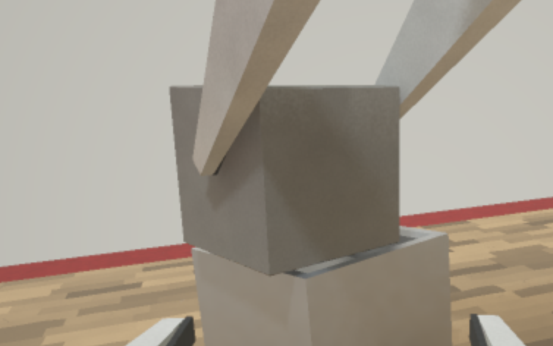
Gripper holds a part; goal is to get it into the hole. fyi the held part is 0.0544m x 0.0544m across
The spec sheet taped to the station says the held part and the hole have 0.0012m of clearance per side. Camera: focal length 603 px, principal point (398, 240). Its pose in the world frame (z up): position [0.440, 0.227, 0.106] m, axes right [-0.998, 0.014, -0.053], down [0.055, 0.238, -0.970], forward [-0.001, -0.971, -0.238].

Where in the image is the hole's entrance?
(320, 240)
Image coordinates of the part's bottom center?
(291, 243)
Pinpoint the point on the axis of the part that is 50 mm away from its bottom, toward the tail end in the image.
(284, 99)
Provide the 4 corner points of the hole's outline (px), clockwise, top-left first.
(214, 247), (328, 219), (425, 234), (308, 270)
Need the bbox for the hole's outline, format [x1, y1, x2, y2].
[214, 219, 425, 270]
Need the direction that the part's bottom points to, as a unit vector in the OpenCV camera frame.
[0.00, 0.97, 0.26]
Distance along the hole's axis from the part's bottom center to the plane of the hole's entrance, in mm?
3 mm
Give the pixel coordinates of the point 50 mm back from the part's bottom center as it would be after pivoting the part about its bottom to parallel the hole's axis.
(277, 99)
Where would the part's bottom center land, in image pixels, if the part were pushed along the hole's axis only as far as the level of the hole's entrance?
(292, 251)
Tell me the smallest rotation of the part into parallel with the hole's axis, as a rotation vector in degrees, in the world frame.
[1, 3, 0]
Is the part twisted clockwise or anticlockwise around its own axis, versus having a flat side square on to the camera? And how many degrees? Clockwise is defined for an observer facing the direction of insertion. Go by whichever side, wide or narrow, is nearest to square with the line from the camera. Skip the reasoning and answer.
Anticlockwise, 35 deg
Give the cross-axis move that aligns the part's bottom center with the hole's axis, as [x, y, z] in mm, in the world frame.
[-8.3, -14.3, 0.0]
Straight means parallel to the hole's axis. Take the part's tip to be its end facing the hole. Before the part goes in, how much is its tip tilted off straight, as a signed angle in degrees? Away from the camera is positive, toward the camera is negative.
+2°
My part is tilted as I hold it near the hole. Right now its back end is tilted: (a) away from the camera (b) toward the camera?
b
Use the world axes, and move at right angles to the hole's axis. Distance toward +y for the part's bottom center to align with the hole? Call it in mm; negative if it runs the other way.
-14
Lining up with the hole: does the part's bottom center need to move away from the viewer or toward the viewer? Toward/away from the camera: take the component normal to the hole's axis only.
Away
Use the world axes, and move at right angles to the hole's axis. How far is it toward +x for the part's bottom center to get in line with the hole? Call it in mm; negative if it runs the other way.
-8
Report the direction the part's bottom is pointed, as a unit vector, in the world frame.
[0.05, -0.02, -1.00]
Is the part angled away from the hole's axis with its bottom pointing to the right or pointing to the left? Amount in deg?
Left, 3 deg
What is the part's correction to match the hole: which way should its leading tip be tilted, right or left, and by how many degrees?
Right, 3 degrees
